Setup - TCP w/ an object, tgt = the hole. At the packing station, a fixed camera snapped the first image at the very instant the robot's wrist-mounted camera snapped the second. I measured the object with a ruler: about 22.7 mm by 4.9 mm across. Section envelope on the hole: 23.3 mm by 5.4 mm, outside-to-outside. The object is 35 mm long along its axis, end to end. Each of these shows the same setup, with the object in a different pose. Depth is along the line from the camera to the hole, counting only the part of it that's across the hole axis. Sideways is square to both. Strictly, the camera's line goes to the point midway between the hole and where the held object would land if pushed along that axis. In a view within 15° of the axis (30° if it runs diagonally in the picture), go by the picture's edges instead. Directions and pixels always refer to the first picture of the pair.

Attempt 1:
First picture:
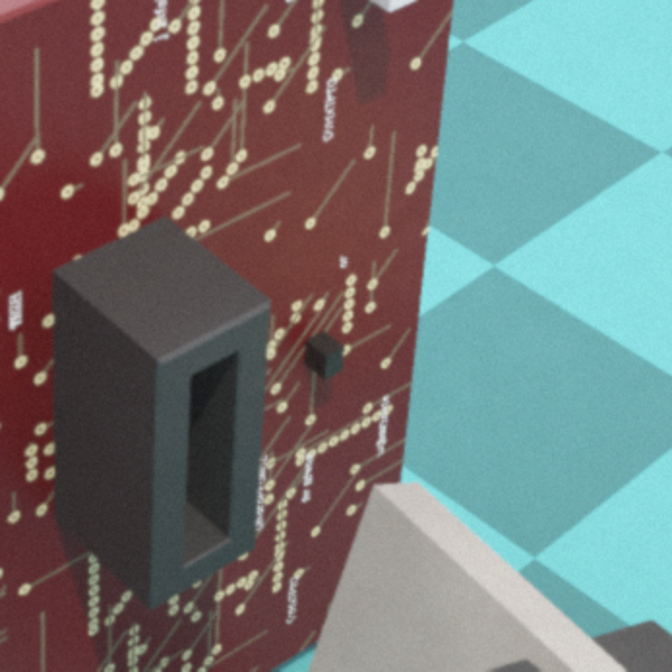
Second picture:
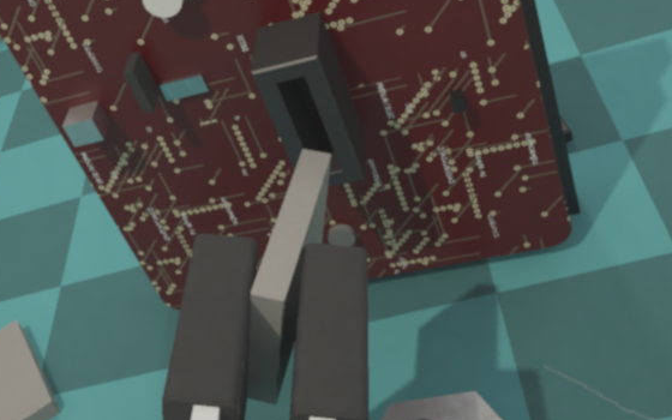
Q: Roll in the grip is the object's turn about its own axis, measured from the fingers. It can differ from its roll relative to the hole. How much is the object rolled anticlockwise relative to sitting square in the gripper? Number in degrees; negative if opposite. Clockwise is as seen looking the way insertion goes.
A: 0
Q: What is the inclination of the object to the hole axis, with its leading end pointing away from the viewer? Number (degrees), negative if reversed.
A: 10
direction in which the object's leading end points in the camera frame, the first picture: [-0.53, -0.42, 0.74]
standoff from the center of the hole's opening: 18.3 mm

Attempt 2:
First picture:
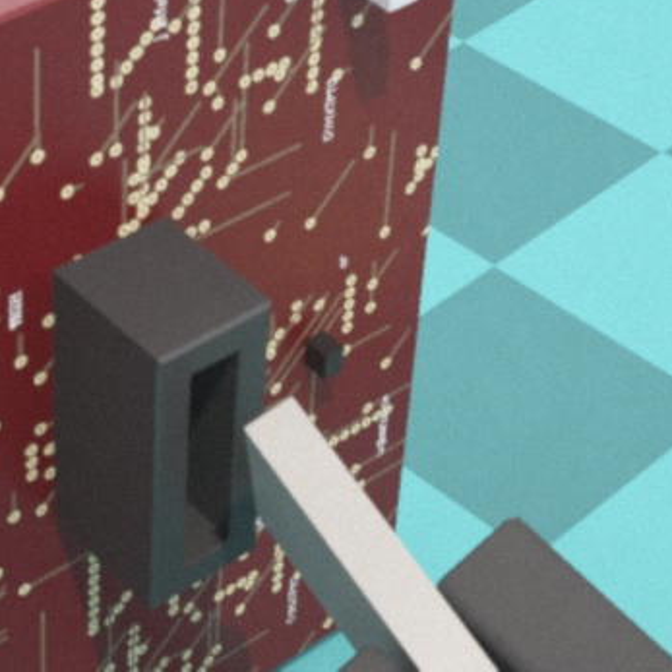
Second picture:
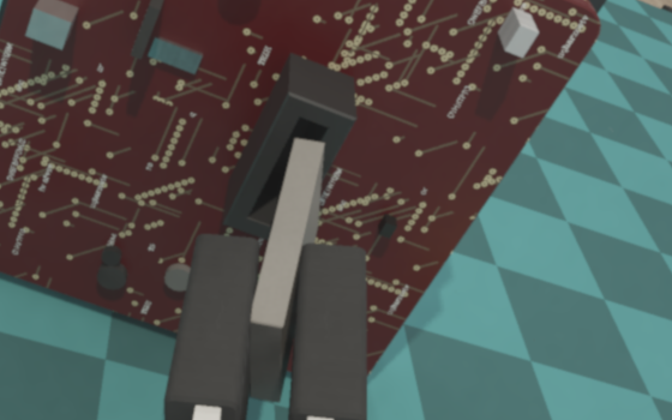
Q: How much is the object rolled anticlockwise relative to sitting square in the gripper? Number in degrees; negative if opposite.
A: 1
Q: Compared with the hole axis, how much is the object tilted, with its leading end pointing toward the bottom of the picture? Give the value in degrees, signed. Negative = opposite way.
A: -12
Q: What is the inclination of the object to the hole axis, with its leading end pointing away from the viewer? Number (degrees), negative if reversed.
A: -14
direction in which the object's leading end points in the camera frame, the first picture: [-0.56, -0.71, 0.42]
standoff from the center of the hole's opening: 5.0 mm

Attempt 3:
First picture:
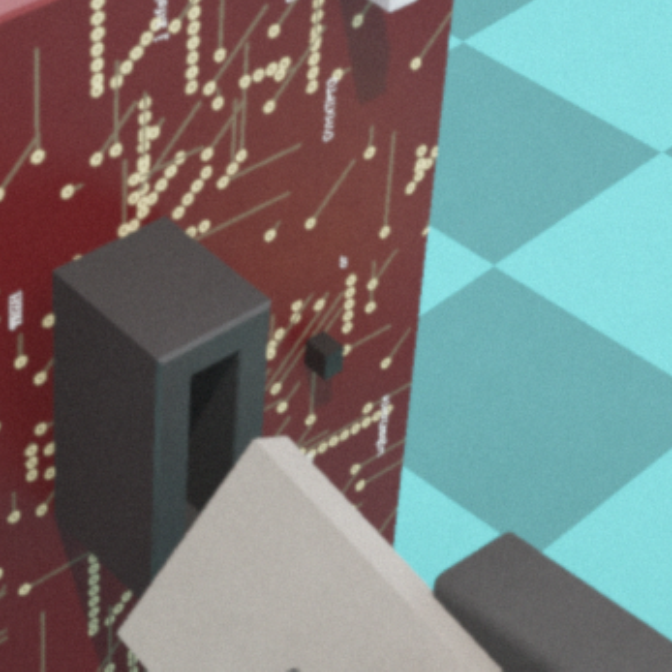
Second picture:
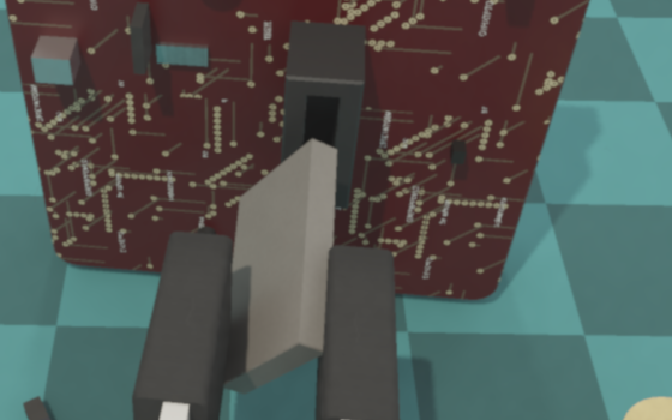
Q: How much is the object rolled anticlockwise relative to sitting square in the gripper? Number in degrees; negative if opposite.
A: -31
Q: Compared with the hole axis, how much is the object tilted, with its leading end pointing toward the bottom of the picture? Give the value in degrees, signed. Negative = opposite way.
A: -6
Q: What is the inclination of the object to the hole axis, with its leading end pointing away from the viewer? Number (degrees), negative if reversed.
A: -9
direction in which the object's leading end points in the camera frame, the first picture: [-0.62, -0.61, 0.49]
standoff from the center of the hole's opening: 4.7 mm
